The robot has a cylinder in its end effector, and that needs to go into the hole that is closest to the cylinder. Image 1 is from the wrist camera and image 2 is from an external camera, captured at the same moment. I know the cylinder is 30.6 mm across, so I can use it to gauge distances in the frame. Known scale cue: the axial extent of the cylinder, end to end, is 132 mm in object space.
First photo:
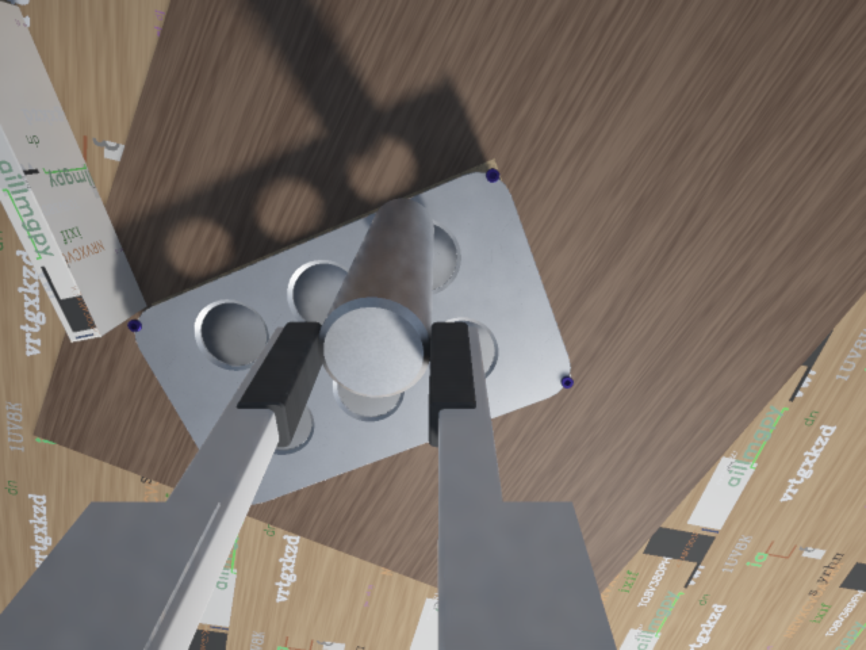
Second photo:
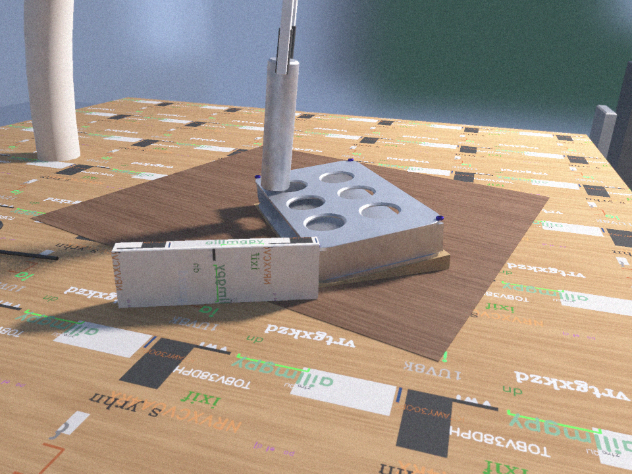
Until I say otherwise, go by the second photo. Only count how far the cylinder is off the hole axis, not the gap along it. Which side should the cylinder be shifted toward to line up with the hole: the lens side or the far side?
the far side

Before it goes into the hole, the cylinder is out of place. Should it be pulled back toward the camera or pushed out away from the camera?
Pushed out

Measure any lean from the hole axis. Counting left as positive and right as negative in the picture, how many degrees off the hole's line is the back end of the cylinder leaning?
-10°

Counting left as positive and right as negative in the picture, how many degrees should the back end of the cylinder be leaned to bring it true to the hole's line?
10°

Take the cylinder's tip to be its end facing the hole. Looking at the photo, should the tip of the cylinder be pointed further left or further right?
It should be pointed further right.

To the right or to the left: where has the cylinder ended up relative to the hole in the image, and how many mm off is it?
To the left, 16.1 mm
